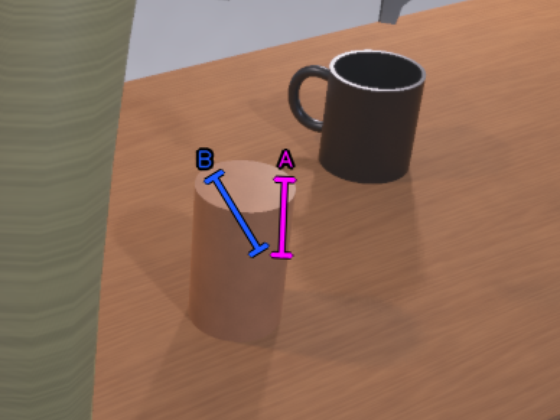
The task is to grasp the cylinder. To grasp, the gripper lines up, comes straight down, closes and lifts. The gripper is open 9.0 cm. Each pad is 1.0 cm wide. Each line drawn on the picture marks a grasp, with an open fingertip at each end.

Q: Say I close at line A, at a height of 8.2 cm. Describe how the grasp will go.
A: It slips out as the fingers close.
